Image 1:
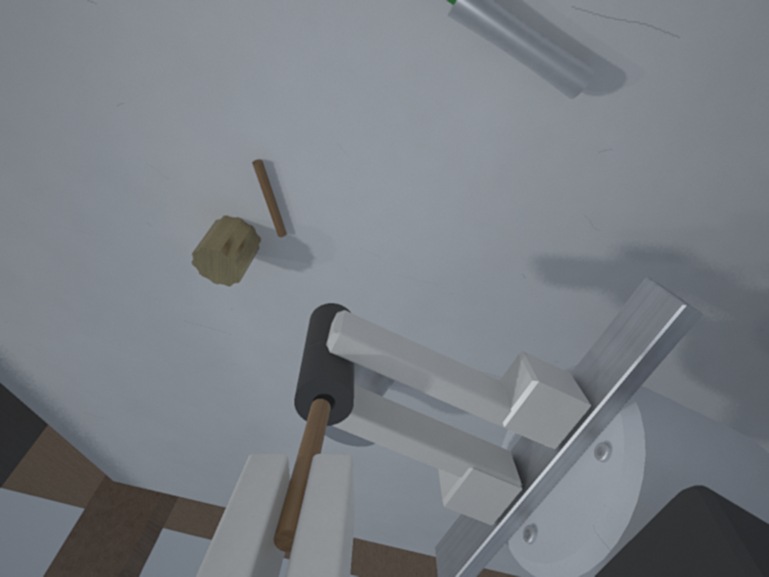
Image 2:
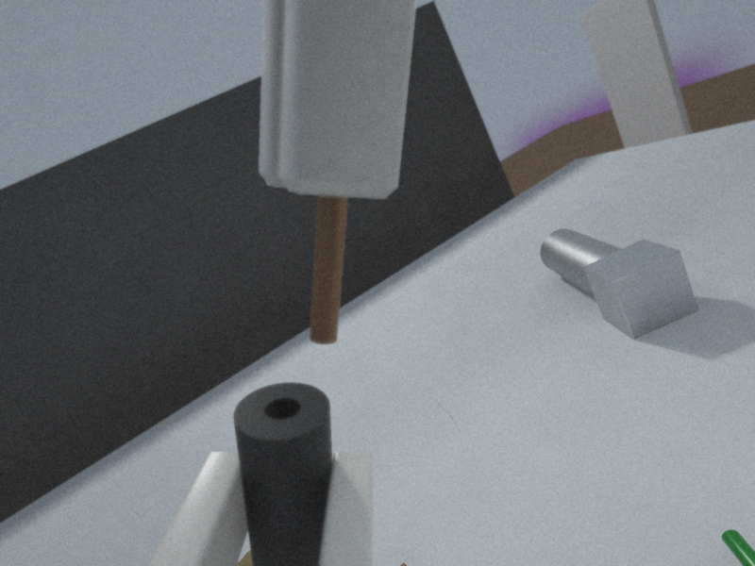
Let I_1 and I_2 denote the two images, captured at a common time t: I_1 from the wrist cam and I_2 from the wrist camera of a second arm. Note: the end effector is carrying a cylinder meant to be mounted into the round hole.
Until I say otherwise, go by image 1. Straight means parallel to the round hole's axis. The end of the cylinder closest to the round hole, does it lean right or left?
It leans right.

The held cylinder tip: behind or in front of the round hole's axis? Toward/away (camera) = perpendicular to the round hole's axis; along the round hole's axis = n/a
in front

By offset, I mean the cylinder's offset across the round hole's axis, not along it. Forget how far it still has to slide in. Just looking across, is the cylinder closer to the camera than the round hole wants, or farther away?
closer

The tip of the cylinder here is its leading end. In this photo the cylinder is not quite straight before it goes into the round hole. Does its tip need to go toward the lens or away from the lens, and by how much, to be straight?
Toward the lens, 7°

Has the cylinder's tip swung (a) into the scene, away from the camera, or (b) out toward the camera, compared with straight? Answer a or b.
a
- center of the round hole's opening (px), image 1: (324, 402)
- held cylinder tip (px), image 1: (320, 407)
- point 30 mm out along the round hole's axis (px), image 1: (313, 505)
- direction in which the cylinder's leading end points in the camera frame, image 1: [0.01, -0.30, 0.95]
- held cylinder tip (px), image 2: (323, 339)
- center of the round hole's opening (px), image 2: (282, 408)
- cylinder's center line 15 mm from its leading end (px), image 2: (329, 241)
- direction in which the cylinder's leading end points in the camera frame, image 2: [-0.09, 0.97, 0.25]
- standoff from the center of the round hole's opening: 10.5 mm
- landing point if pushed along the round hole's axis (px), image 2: (325, 397)
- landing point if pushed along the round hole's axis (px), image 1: (323, 379)

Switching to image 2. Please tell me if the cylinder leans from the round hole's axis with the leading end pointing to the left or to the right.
left

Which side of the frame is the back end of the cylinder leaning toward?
Right

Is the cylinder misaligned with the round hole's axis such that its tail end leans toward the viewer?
no

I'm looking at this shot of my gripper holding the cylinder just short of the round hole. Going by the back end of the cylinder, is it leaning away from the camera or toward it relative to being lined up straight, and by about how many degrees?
Away from the camera, 5°
